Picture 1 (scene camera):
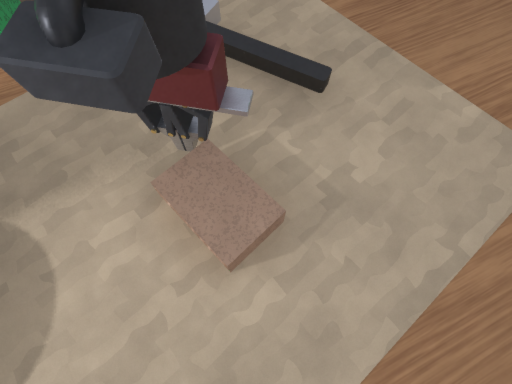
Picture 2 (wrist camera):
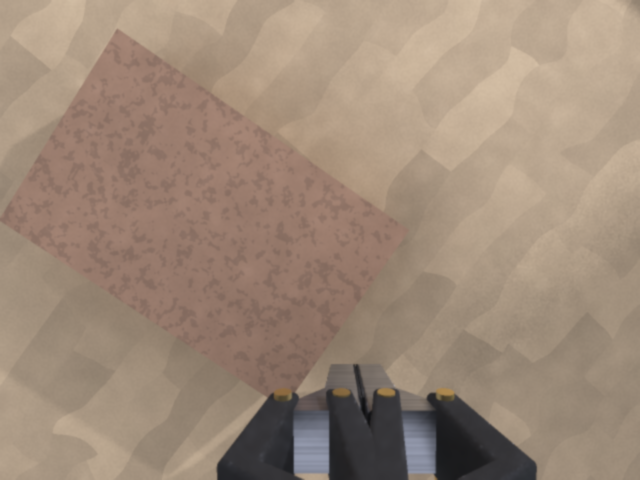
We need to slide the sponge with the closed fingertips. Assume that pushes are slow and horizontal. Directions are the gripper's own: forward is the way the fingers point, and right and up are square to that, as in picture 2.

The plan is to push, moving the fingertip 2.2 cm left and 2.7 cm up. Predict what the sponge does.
It slides along with almost no turn.

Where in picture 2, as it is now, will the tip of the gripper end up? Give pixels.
[286, 306]
